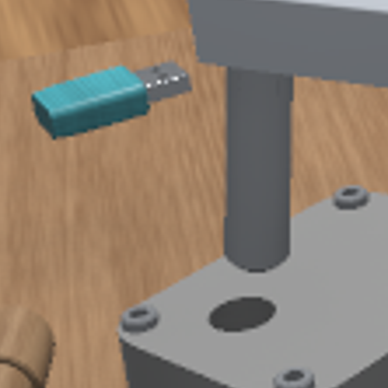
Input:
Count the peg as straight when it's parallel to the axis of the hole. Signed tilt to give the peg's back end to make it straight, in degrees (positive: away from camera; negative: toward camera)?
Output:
+4°
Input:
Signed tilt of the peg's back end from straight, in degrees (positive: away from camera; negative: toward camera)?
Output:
-4°
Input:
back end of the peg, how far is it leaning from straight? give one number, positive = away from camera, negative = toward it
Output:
-4°
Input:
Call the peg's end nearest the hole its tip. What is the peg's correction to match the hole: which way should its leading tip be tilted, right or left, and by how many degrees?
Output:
Right, 9 degrees
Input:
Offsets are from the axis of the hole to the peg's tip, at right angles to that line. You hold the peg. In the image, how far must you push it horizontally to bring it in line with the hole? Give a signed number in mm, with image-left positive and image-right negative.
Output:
+3.8 mm
